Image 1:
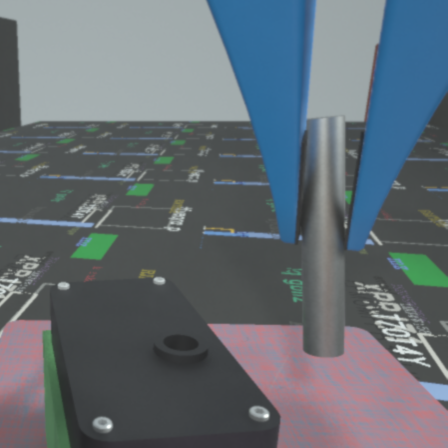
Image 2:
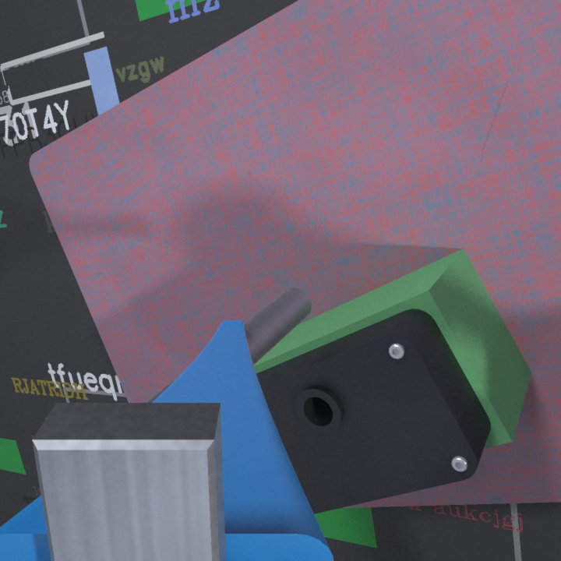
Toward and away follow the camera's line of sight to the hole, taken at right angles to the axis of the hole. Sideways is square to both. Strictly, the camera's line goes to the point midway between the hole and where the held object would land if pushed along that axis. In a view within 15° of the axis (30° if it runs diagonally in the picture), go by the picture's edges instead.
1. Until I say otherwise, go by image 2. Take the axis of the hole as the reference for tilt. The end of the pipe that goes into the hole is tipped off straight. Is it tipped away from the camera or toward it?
toward
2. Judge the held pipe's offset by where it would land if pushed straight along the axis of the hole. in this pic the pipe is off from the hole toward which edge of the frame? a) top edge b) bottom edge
a
